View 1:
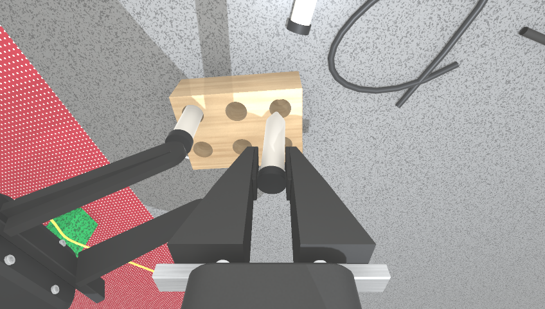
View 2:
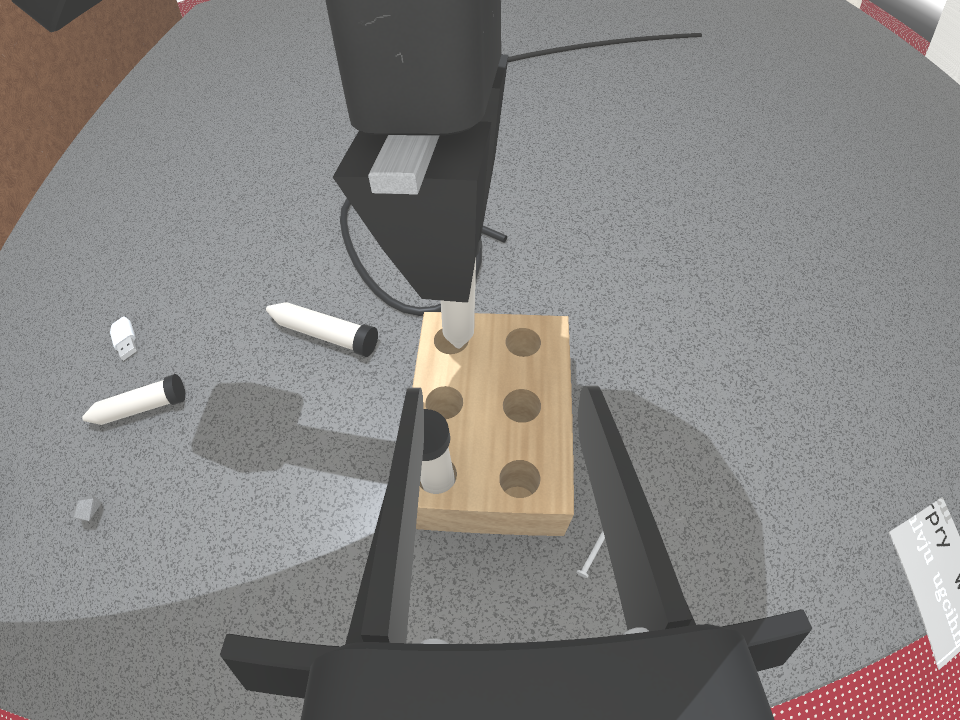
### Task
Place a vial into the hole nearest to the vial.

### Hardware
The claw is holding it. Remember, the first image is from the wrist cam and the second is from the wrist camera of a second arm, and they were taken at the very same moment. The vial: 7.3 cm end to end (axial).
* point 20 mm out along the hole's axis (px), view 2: (447, 312)
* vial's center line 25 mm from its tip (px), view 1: (274, 133)
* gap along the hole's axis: 0.3 mm
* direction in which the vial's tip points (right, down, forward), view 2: [-0.02, 0.51, 0.86]
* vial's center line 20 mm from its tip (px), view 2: (458, 320)
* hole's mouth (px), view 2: (451, 339)
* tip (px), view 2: (458, 345)
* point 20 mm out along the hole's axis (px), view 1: (280, 122)
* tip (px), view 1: (276, 113)
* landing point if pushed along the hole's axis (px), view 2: (458, 345)
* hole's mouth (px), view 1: (280, 108)
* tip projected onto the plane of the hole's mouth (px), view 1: (276, 113)
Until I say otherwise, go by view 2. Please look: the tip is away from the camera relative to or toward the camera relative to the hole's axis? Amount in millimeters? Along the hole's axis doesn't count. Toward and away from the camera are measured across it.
3.8 mm toward
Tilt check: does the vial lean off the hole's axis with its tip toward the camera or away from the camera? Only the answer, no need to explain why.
away
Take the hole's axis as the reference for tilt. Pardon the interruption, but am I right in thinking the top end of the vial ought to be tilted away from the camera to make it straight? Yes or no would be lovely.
Yes
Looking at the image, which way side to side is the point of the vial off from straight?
Left
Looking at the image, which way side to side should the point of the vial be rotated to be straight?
Right
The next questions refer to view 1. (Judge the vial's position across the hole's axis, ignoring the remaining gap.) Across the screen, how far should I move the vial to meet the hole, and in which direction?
3.1 mm to the right
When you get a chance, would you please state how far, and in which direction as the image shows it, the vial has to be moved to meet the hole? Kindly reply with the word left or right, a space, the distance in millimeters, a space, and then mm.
right 3.1 mm
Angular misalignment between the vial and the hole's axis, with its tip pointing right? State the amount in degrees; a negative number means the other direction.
3
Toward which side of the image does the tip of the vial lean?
Right
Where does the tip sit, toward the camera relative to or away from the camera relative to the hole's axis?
away
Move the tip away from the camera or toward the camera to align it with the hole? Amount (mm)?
3.8 mm toward
